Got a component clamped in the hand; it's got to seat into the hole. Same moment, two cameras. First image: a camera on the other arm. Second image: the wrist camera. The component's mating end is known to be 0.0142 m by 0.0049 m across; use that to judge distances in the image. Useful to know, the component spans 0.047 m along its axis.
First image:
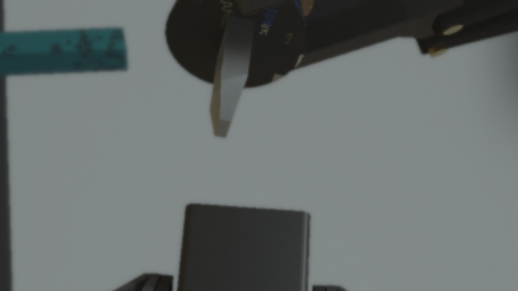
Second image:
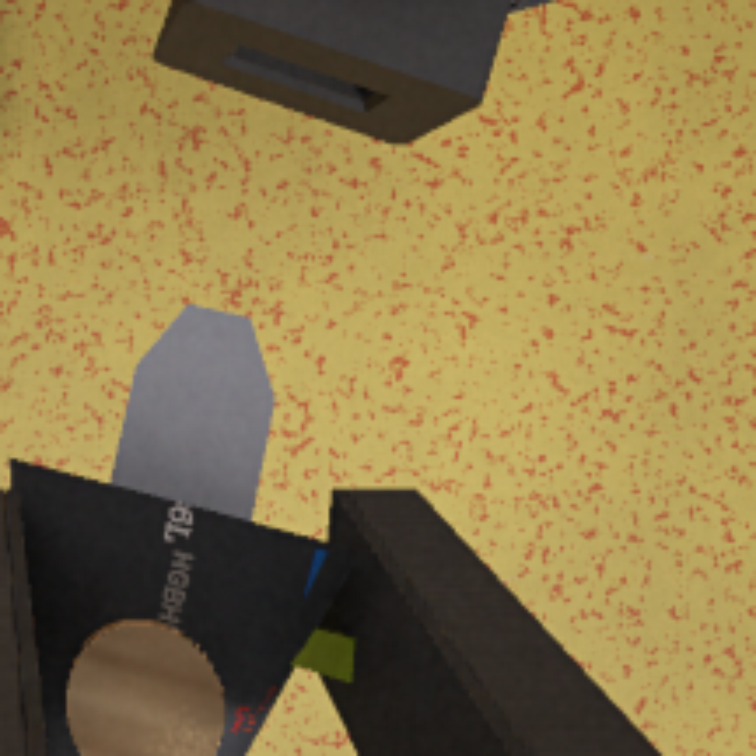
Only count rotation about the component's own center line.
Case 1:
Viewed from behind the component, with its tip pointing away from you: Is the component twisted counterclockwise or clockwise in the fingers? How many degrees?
counterclockwise, 8.4°
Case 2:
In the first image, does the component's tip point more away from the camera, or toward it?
toward
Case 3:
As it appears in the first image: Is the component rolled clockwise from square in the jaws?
yes
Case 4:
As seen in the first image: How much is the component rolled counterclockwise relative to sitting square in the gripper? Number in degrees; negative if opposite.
-8.4
